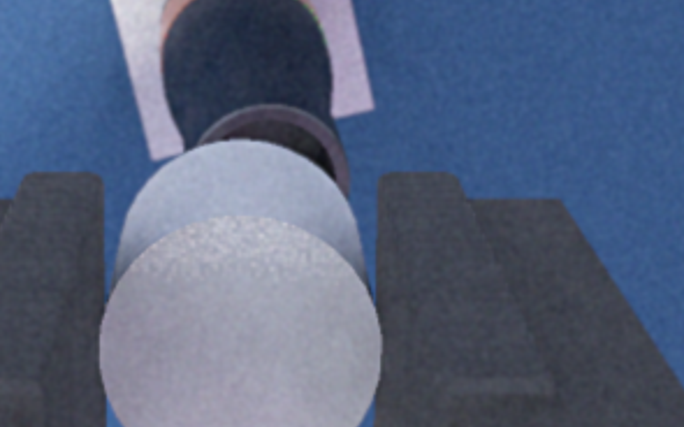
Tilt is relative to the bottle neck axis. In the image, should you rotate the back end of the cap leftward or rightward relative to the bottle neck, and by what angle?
Rightward, 2°
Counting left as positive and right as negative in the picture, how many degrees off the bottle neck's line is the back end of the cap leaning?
2°
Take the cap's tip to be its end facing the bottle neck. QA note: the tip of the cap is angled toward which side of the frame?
Right
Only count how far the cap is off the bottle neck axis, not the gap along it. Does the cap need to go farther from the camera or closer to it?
Farther from the camera, by 3.4 mm.
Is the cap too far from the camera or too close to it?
Too close to the camera, by 3.4 mm.
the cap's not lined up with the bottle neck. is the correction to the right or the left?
to the right
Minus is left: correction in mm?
3.4 mm
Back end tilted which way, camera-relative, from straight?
Toward the camera.
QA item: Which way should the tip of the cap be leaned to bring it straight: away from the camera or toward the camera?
The tip should be leaned 5° toward the camera.
